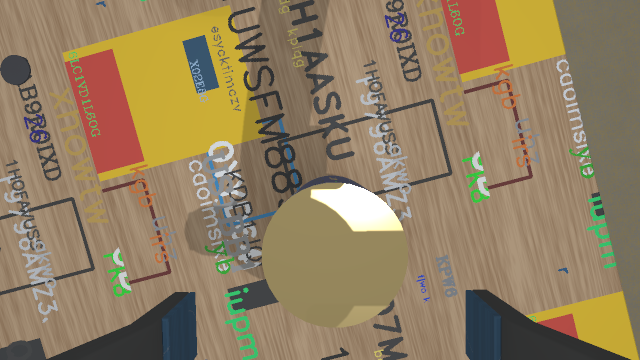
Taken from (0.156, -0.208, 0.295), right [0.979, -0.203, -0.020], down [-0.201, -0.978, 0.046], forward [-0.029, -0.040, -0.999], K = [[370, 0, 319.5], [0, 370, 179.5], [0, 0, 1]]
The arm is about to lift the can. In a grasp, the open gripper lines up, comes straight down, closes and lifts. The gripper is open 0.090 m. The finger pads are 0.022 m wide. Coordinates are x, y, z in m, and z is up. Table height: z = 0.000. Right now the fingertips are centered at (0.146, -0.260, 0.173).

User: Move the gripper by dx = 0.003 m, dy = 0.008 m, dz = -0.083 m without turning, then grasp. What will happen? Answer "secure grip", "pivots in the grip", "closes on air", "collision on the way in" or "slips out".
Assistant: secure grip
